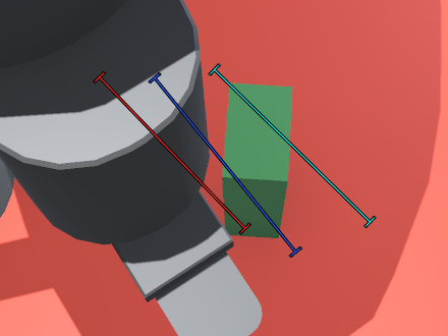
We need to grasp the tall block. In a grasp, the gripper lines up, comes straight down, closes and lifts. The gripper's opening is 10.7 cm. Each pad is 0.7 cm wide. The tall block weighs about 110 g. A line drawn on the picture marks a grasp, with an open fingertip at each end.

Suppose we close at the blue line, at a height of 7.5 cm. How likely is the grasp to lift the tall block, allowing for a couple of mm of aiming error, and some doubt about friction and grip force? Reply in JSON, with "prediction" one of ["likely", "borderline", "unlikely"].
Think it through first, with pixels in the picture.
Open fingertips: (154, 77) and (295, 251)
Way in: clear.
The fingers overlap it by 2.3 cm from their tips.
They meet a corner or a slope.
That's too steep for friction to hold.
Answer: {"prediction": "unlikely"}
